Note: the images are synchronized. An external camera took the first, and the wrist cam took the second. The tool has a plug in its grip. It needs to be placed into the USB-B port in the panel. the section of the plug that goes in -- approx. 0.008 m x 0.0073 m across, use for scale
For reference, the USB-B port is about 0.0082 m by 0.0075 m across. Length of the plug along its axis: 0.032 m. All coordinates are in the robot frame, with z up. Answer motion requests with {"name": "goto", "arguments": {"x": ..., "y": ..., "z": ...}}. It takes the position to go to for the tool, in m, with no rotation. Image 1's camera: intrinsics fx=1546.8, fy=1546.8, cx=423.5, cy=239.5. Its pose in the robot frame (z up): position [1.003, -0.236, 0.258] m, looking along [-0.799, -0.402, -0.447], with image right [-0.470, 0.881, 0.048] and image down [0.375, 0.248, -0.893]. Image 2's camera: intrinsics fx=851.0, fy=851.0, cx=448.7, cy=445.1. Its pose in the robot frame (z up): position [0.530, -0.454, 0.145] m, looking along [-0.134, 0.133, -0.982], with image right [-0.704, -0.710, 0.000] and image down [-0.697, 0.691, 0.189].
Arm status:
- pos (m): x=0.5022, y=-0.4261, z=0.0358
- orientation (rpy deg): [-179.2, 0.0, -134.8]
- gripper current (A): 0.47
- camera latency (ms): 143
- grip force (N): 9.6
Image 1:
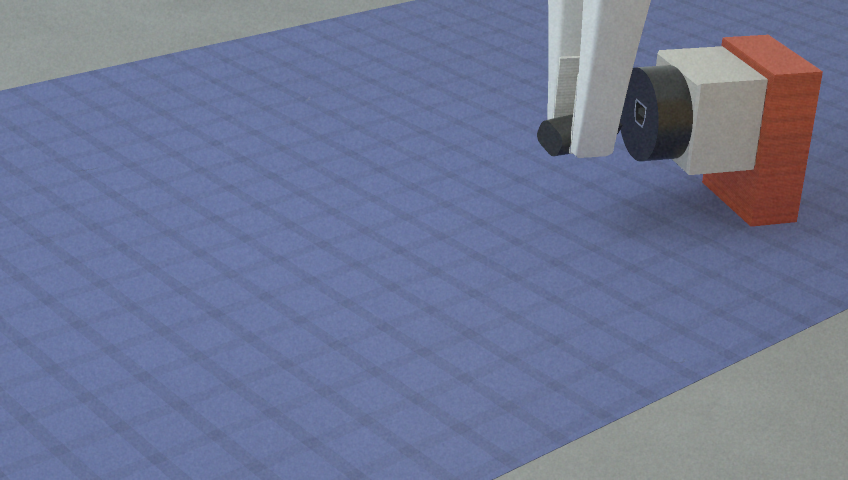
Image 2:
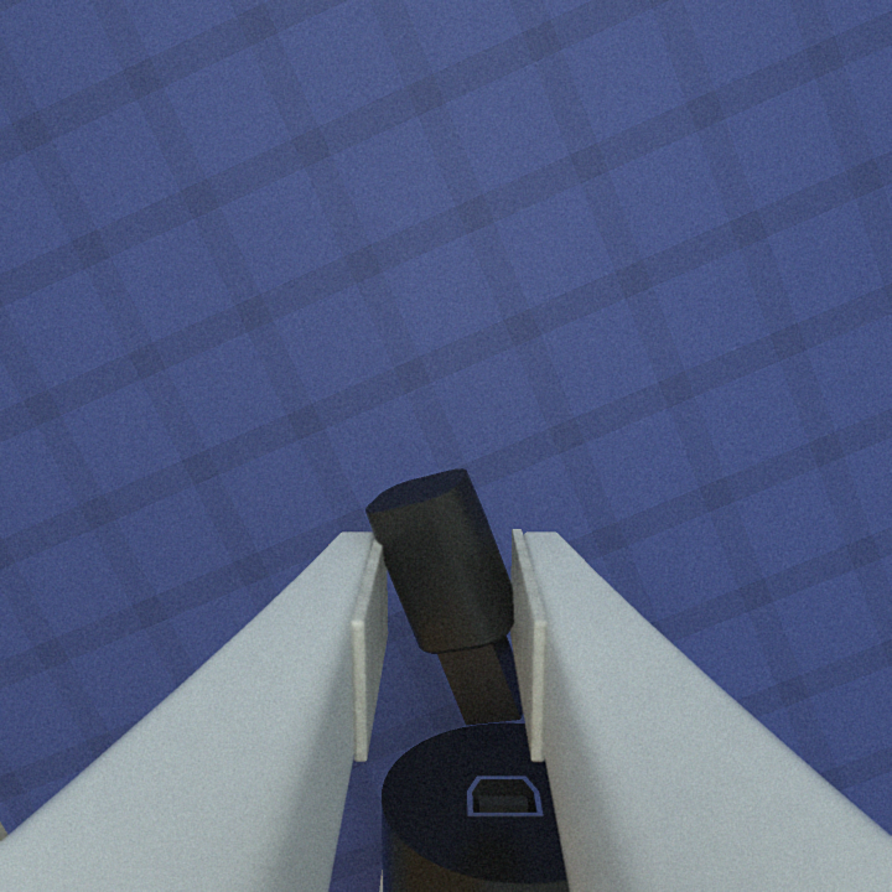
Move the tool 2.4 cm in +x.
{"name": "goto", "arguments": {"x": 0.5262, "y": -0.4261, "z": 0.0358}}

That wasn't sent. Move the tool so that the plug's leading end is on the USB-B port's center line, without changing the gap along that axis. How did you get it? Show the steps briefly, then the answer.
Now at x=0.5022, y=-0.4261, z=0.0358
Move by x=-0.0001, y=-0.0001, z=0.0038
x: 0.5022 - 0.0001 = 0.5021
y: -0.4261 - 0.0001 = -0.4262
z: 0.0358 + 0.0038 = 0.0396
Answer: {"name": "goto", "arguments": {"x": 0.5021, "y": -0.4262, "z": 0.0396}}
